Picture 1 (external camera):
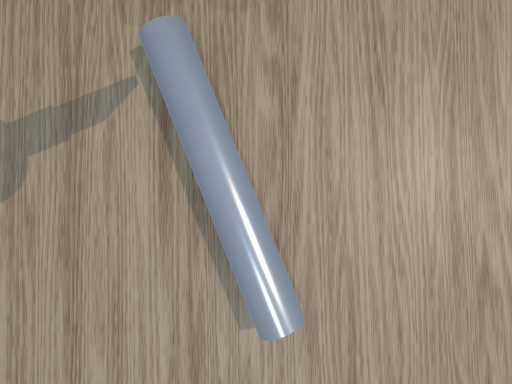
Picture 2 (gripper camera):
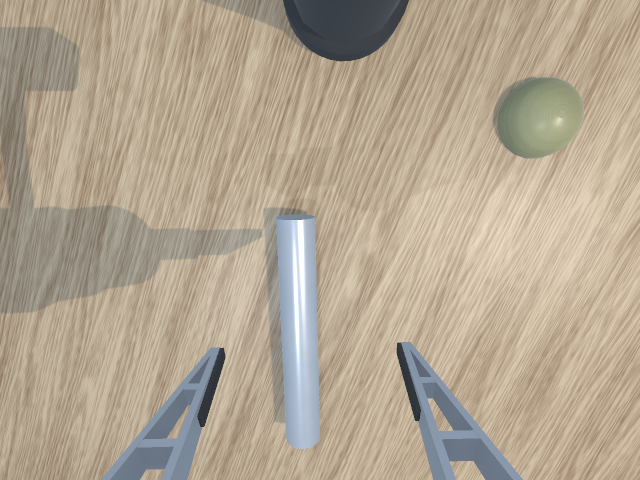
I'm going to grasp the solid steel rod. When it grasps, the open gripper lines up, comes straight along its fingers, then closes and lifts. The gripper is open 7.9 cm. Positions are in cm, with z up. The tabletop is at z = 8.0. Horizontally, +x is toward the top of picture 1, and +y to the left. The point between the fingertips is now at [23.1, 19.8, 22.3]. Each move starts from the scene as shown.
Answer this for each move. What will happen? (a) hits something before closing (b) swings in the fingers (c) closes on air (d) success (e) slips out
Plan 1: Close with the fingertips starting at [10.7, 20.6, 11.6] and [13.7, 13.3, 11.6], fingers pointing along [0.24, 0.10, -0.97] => c
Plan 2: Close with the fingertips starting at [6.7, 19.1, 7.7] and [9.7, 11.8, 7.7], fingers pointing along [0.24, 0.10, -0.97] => a
